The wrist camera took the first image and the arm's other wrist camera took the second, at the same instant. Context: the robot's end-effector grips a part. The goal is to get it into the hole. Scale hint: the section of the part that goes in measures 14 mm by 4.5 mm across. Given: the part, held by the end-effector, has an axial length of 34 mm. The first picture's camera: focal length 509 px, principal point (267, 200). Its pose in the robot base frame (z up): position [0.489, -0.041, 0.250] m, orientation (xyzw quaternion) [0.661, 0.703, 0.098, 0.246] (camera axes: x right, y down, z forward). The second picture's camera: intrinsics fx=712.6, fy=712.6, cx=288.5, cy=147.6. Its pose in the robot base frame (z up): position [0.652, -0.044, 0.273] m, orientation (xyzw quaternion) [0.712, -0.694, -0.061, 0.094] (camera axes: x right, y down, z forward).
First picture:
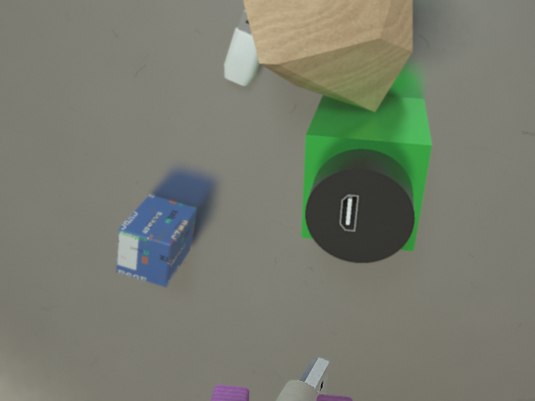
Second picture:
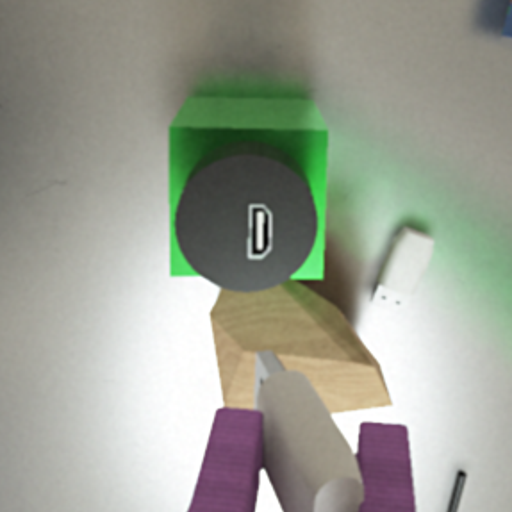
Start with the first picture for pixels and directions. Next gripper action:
Tilt the part's back end 15° right, pivoting on its tip. Move the part 1 mm right. Then slide it straight in.
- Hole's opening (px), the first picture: (348, 213)
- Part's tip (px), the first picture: (318, 378)
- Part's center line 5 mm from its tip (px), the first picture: (310, 393)
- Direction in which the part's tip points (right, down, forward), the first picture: [0.46, -0.43, 0.77]
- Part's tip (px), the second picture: (266, 387)
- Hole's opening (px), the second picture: (260, 231)
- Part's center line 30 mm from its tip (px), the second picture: (328, 502)
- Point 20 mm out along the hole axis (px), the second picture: (260, 257)
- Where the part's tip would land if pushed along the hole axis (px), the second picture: (262, 230)
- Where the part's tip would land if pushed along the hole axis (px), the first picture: (346, 213)
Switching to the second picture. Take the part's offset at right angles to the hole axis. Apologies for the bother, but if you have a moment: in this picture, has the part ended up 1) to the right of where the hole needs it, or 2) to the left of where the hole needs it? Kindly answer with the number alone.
1
